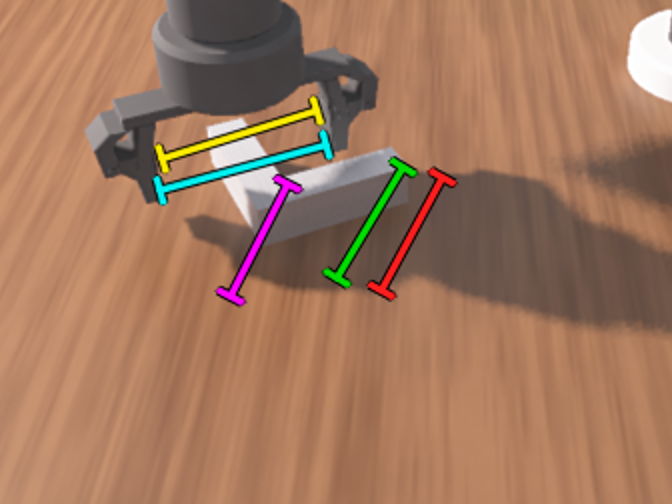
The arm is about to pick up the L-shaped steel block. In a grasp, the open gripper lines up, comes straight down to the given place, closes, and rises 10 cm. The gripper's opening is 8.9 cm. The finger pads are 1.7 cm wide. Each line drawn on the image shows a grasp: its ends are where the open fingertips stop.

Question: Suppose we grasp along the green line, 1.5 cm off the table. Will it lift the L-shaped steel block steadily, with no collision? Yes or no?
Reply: No
